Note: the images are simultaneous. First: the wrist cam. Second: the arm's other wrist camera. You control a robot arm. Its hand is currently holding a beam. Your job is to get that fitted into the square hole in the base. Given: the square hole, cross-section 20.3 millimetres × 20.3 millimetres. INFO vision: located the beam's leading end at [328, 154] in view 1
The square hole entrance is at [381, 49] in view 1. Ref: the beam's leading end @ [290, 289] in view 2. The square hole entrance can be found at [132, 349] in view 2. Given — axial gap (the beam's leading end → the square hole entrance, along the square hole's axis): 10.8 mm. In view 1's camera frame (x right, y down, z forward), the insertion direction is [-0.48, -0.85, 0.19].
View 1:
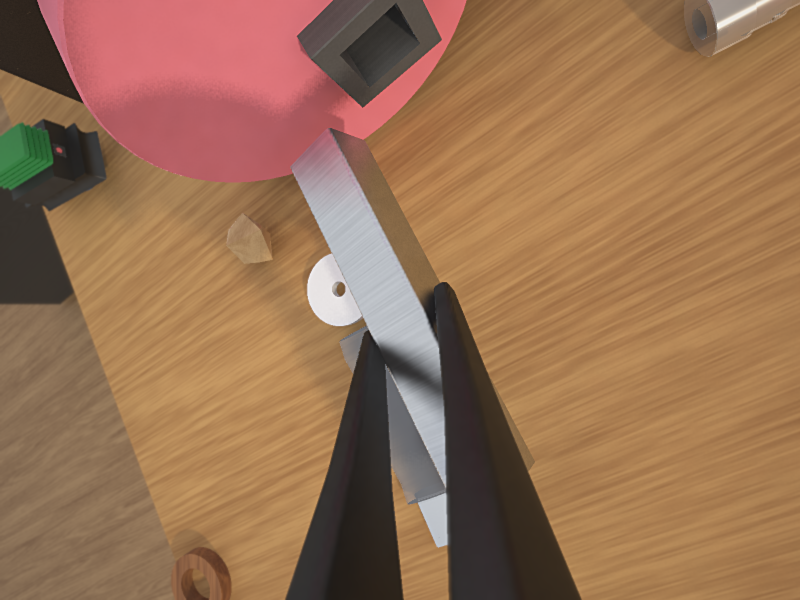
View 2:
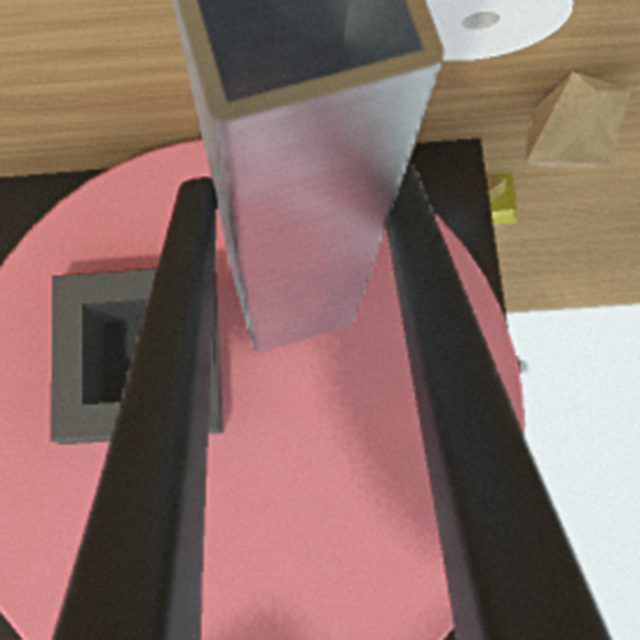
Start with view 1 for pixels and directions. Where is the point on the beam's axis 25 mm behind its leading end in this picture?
[360, 217]

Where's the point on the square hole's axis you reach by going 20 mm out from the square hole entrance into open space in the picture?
[414, 100]

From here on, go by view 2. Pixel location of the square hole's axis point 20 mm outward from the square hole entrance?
[111, 331]

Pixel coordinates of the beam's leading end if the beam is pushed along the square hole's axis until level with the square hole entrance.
[293, 301]

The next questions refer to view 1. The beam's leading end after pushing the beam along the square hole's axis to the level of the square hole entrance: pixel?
[314, 129]

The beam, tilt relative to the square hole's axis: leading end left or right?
Right

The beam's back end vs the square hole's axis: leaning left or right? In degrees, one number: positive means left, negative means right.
+3

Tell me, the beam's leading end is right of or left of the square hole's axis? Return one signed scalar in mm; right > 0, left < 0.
-31.1

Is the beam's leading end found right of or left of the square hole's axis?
Left

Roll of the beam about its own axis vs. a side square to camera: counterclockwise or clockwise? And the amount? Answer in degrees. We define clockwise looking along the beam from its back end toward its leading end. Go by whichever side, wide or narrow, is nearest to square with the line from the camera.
Counterclockwise, 30 degrees

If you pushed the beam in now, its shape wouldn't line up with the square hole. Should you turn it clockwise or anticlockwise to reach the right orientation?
Turn it clockwise.

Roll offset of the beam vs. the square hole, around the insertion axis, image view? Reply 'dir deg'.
ccw 12

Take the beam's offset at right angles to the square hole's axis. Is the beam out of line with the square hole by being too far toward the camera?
No

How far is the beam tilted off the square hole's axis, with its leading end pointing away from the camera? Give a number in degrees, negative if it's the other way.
0

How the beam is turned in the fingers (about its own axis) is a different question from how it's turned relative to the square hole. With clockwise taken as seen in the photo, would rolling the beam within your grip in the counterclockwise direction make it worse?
Yes

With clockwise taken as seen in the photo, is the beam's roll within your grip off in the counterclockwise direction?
Yes
